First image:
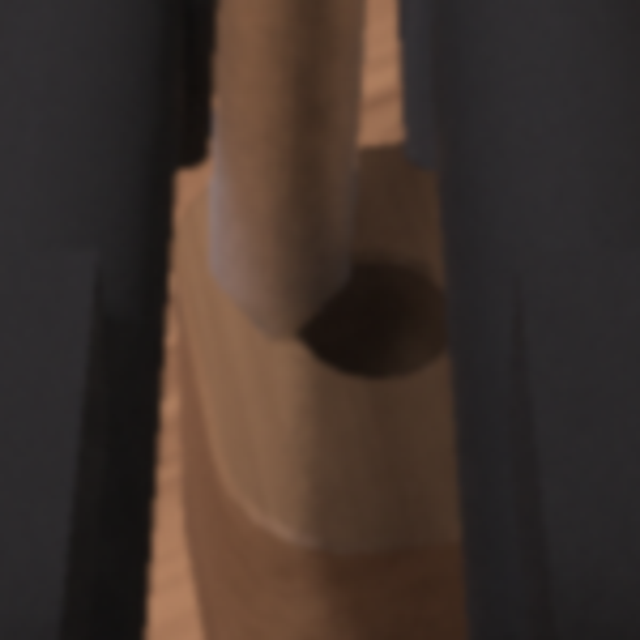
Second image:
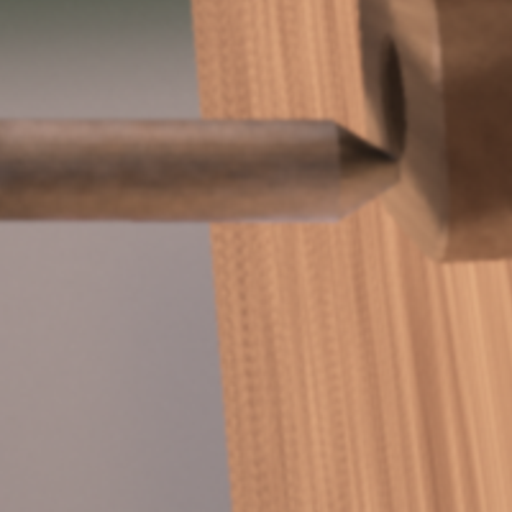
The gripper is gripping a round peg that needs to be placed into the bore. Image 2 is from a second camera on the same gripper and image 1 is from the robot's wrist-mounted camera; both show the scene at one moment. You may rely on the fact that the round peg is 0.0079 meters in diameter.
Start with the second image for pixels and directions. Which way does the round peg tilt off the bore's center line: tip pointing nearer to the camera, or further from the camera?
nearer
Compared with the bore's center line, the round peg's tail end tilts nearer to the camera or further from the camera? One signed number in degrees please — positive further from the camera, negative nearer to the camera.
2
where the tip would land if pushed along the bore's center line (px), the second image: x=398, y=170
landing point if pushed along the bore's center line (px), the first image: x=277, y=329
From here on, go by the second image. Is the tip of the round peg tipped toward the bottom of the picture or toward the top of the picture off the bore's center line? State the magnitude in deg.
3° down
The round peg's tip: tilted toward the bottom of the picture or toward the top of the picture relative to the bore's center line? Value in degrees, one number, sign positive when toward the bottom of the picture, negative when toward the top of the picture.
3
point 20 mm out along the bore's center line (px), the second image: x=138, y=110
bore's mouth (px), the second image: x=392, y=96
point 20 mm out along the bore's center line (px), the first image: x=381, y=35
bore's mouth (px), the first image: x=376, y=312
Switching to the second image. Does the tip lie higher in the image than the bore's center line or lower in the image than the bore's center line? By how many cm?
0.57 cm lower
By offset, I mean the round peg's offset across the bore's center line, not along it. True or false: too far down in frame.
True
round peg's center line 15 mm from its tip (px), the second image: x=203, y=170
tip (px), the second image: x=395, y=170
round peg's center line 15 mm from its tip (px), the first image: x=287, y=112
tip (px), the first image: x=277, y=326
